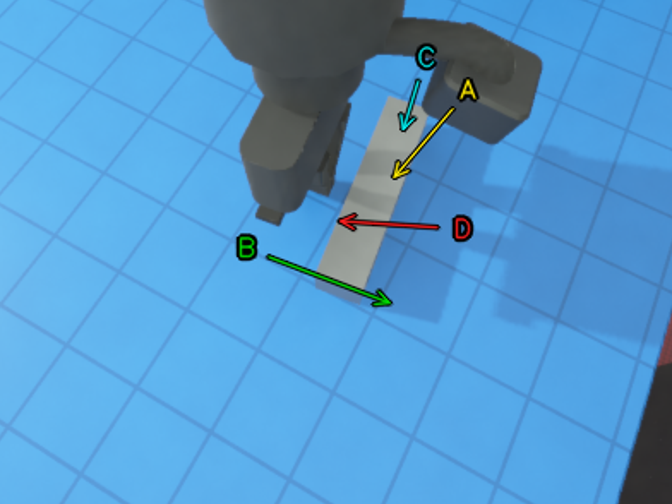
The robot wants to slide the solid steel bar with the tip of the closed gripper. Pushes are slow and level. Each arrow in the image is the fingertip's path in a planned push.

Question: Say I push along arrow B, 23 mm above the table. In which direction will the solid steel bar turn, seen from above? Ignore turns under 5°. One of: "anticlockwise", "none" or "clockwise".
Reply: anticlockwise
